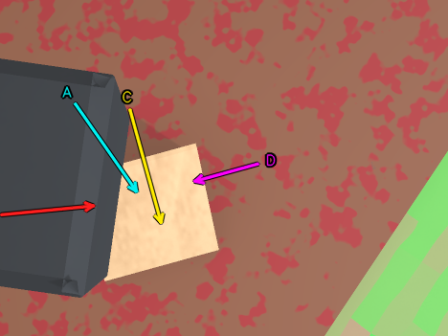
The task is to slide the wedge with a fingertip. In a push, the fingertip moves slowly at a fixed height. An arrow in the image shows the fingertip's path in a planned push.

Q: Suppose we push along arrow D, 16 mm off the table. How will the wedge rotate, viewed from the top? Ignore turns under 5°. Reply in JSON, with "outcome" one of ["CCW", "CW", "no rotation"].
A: {"outcome": "no rotation"}
